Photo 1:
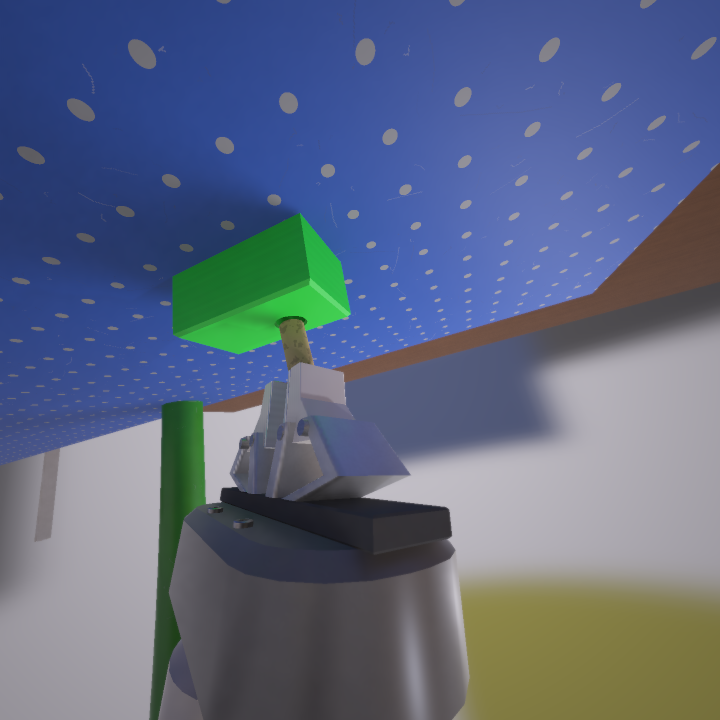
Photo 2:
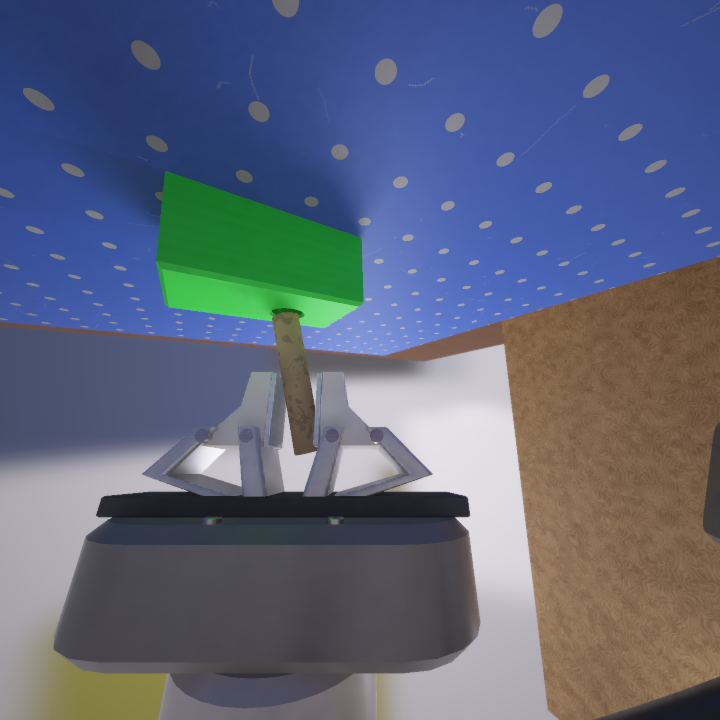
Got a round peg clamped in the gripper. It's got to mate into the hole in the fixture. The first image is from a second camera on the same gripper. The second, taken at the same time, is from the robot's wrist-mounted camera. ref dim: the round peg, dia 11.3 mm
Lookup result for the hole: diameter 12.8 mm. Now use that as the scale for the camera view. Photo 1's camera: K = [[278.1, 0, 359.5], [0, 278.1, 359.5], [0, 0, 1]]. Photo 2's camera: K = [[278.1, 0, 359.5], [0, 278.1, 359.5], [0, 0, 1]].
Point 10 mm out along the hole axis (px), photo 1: (293, 343)
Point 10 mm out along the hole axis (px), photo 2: (286, 336)
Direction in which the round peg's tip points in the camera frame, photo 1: [-0.29, -0.87, 0.40]

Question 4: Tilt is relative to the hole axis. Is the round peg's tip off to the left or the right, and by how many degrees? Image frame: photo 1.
The left, 5°

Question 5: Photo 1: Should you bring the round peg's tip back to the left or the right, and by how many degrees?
The right, 5°
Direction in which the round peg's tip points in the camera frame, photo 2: [-0.21, -0.96, 0.17]
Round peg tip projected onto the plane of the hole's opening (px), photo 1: (291, 324)
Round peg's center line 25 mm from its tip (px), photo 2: (295, 373)
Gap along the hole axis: 1.2 mm
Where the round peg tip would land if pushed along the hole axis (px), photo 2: (285, 314)

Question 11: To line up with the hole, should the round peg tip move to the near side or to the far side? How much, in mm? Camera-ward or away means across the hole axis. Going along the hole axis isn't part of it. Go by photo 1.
1.0 mm to the near side

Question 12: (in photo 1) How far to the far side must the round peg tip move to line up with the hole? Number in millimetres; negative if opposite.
-1.0
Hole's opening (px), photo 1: (291, 323)
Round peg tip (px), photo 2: (285, 317)
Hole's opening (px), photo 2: (287, 314)
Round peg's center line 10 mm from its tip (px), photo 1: (295, 344)

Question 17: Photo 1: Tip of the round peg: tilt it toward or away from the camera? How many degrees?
Toward, 9°

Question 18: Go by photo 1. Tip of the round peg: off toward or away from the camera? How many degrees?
Away, 9°
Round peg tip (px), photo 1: (291, 326)
